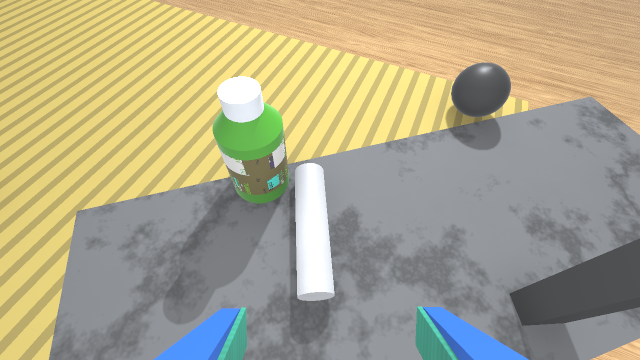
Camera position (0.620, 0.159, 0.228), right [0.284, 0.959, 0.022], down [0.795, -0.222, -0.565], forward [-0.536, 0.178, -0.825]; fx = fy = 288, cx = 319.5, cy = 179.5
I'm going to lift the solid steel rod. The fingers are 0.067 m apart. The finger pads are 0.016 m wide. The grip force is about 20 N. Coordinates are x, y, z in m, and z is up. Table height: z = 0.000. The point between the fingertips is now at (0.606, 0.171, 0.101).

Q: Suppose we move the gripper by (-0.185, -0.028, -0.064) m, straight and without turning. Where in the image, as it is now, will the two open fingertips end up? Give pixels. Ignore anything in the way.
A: (198, 127) and (272, 128)

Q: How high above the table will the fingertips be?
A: 0.038 m

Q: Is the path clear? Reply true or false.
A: false
